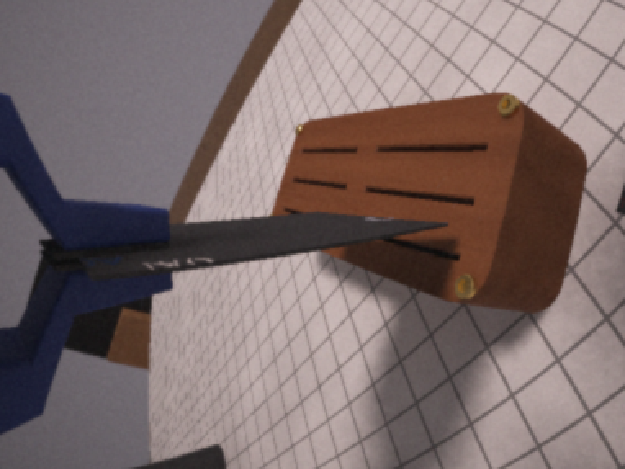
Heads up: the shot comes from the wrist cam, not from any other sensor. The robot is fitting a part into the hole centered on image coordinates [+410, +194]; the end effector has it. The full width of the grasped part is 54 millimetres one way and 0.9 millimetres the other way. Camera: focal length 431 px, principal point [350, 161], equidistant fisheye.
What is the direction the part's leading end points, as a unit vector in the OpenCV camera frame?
[0.72, 0.00, 0.69]
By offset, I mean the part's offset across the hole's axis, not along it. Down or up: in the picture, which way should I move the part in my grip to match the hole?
up
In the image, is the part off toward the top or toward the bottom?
Bottom
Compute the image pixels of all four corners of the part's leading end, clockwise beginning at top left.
[320, 211], [444, 222], [444, 225], [320, 214]
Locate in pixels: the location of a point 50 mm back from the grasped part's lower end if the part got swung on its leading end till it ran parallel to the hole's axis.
[218, 166]
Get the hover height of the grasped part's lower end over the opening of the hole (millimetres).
12 mm
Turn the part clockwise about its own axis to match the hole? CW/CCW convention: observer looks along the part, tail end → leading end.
yes
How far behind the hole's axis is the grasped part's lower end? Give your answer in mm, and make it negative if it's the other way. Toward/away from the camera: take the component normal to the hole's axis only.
-2
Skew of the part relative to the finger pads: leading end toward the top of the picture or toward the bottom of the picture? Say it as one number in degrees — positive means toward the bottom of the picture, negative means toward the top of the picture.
0
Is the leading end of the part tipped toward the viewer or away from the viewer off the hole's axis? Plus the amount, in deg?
away, 15°
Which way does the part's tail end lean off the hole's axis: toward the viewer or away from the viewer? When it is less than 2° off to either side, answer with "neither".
toward
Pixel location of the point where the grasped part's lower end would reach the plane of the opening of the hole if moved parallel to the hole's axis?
[403, 227]
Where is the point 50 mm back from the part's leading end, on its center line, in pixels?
[225, 235]
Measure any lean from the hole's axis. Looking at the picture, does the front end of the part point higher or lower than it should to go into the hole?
higher
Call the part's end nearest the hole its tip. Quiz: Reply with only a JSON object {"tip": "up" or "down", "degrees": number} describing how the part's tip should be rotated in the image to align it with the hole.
{"tip": "down", "degrees": 16}
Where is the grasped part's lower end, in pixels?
[374, 218]
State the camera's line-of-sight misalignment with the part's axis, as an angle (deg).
44°
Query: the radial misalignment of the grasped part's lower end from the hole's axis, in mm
11 mm
